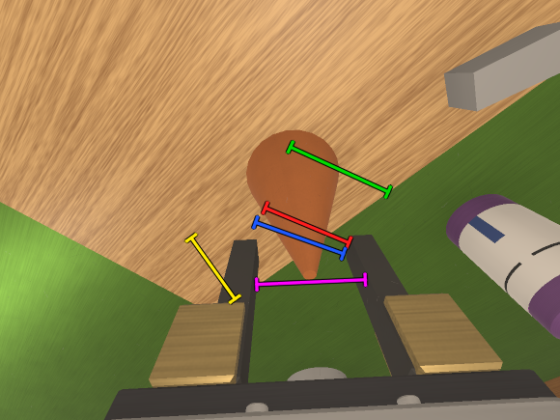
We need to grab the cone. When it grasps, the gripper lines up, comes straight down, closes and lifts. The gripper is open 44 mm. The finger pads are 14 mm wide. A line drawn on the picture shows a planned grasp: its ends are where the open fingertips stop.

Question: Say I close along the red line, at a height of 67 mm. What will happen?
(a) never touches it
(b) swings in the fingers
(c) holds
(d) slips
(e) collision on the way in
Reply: c
